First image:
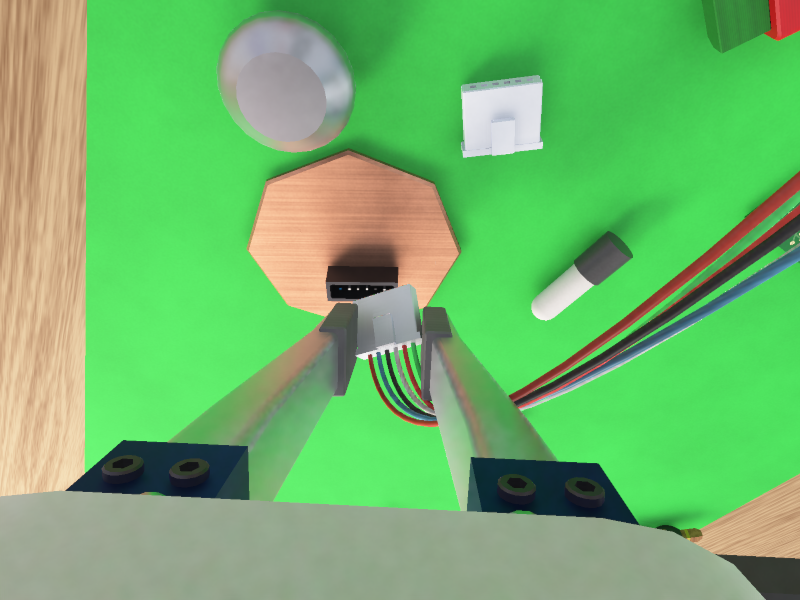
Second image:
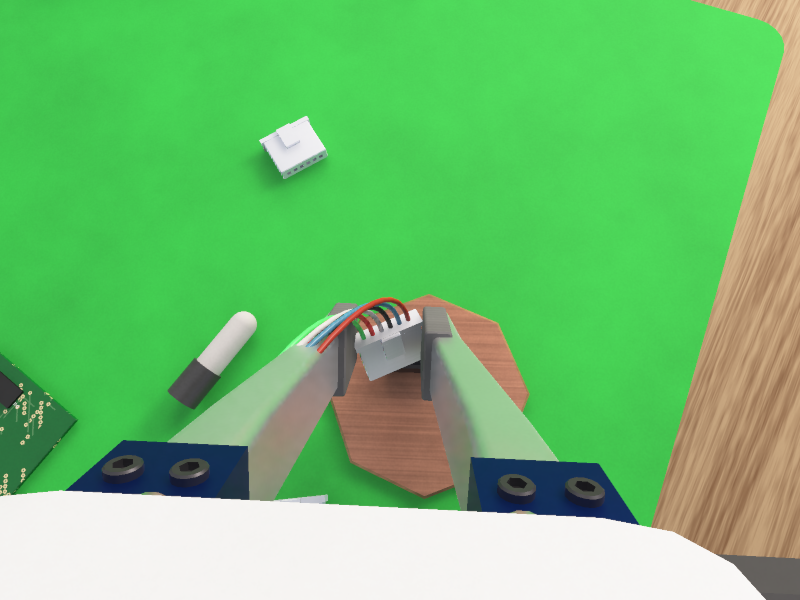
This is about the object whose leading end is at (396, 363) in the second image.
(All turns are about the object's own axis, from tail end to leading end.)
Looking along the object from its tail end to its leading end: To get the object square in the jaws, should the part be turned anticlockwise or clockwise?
clockwise
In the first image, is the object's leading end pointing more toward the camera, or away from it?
away
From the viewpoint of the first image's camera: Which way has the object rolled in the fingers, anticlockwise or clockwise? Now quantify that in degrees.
24° anticlockwise
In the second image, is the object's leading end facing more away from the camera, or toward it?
away
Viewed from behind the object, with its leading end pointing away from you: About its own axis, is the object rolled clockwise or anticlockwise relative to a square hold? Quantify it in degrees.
24° anticlockwise
